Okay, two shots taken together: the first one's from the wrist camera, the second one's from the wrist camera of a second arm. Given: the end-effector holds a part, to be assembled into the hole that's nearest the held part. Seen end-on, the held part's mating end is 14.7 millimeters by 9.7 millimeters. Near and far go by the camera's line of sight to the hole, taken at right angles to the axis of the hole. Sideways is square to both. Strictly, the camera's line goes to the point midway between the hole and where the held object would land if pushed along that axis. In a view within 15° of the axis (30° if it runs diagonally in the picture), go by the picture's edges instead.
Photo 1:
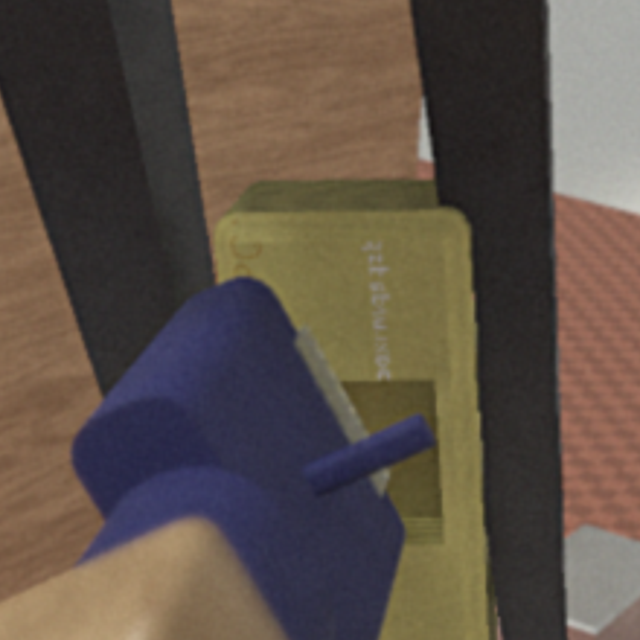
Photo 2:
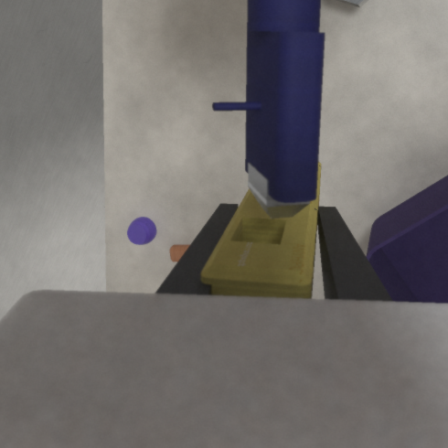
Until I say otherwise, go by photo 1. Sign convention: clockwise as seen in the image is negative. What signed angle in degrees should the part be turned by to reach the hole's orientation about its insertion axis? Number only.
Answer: -24
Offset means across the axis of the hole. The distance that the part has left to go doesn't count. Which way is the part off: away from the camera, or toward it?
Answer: toward
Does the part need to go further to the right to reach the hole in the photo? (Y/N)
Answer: Y
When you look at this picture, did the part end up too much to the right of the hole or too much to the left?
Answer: left
